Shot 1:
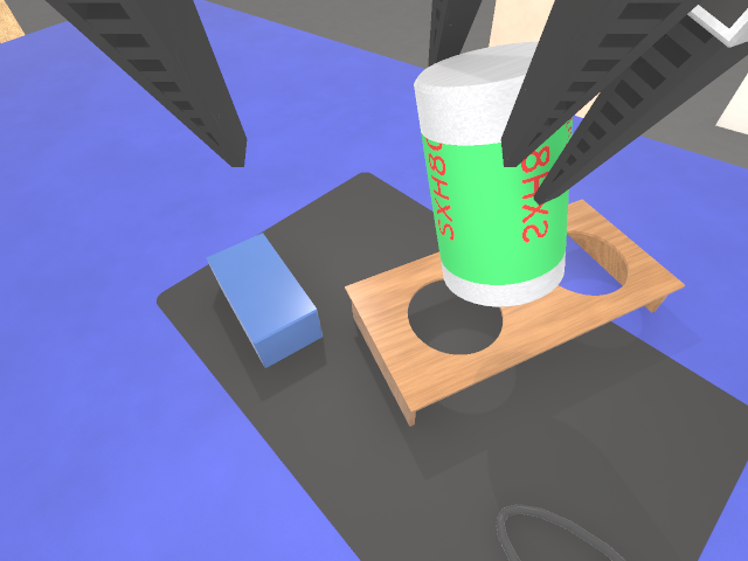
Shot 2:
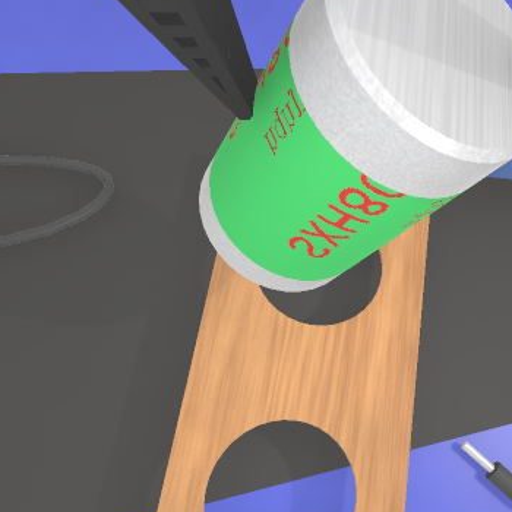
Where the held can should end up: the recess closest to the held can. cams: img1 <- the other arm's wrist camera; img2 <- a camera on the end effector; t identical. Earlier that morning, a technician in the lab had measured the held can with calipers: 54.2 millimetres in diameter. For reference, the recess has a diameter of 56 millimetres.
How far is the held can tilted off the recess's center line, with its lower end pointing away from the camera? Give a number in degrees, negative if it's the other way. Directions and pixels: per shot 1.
-9

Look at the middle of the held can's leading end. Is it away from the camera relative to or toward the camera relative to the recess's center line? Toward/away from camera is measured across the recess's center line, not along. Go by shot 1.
Toward

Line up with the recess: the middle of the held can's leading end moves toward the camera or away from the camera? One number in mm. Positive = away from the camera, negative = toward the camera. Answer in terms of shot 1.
+10.2

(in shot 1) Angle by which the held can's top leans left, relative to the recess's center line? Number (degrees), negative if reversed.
+14

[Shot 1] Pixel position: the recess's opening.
x=454, y=313

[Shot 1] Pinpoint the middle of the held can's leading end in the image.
x=501, y=271

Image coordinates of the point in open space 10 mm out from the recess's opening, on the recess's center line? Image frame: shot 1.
x=456, y=303

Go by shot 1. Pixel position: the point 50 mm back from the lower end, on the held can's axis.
x=496, y=172

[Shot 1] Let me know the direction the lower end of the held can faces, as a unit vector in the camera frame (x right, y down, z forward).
[0.22, 0.78, 0.59]

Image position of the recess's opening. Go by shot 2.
x=320, y=262

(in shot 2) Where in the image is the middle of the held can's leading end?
x=282, y=214

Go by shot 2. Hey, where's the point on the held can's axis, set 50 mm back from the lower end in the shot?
x=354, y=138

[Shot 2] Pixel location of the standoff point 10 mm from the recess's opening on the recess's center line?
x=323, y=254

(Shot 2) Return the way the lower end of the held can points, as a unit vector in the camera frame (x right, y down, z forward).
[-0.53, 0.32, 0.78]

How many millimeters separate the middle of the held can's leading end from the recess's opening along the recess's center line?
55.5 mm

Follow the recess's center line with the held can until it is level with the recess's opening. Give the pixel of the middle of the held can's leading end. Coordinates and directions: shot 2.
x=271, y=267

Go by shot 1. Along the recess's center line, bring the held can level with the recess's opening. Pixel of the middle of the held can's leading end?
x=482, y=335

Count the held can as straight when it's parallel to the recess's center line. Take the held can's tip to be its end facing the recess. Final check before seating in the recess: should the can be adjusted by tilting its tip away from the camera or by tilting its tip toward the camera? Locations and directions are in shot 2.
It should be adjusted by tilting its tip 6° away from the camera.

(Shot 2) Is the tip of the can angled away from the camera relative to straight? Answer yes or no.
no
